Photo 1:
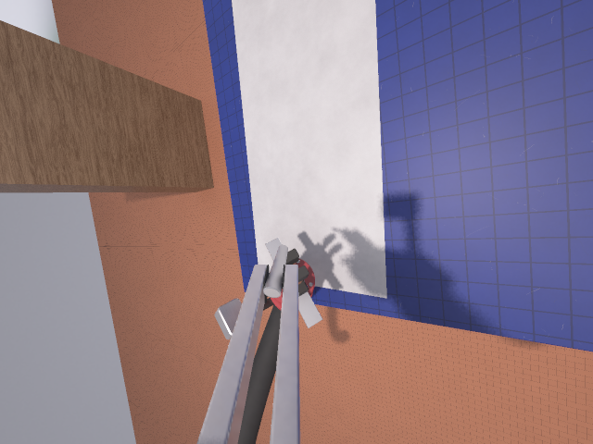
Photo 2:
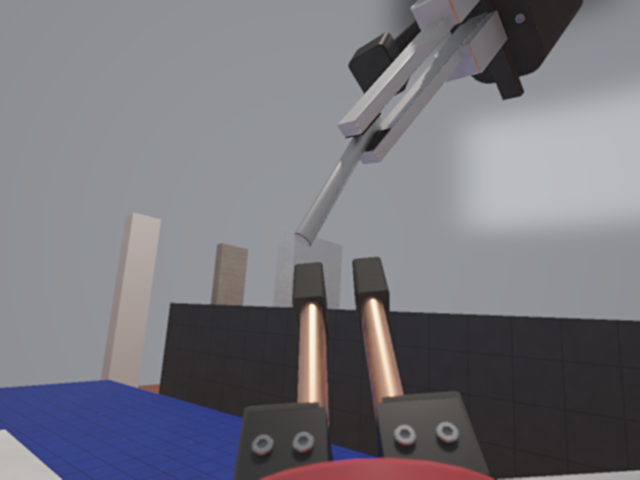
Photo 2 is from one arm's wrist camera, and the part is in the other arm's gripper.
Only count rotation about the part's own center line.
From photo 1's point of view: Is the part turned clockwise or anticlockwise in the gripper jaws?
Clockwise
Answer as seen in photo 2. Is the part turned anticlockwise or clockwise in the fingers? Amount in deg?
Anticlockwise, 15°
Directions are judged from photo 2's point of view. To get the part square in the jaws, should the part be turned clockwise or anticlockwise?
Clockwise
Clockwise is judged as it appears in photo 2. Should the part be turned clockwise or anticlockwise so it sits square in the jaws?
Clockwise
